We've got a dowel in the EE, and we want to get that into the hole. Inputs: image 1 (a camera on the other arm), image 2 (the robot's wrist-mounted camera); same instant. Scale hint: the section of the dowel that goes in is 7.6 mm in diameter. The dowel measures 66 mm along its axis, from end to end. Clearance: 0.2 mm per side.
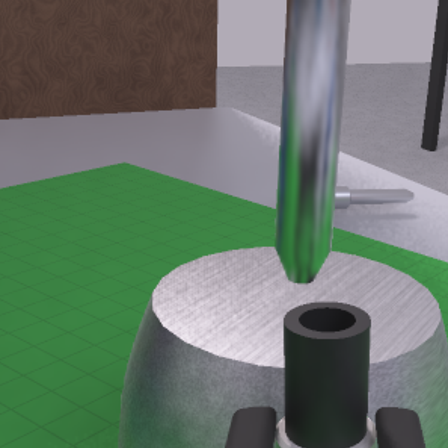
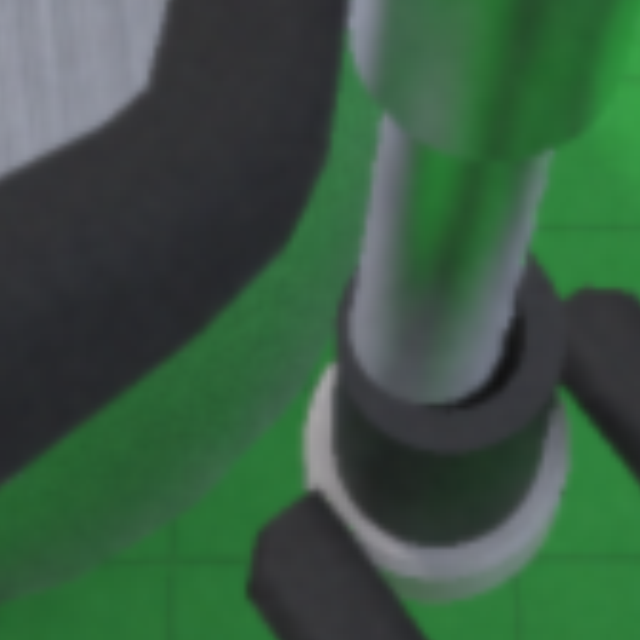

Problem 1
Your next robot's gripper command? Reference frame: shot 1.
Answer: Tilt the dowel's back end 4° left, pivoting on its tip. Shift the dowel 3.7 mm right and 1.9 mm away from the camera. Then push it straight in.
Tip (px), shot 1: (300, 278)
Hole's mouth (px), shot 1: (327, 319)
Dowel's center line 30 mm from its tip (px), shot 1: (316, 47)
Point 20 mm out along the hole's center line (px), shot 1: (328, 180)
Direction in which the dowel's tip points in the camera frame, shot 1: [-0.09, 0.92, 0.38]
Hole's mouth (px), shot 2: (450, 333)
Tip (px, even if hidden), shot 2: (420, 361)
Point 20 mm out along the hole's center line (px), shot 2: (466, 191)
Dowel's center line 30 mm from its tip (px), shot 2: (475, 98)
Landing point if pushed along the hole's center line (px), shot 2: (416, 405)
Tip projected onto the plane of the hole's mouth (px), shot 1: (300, 325)
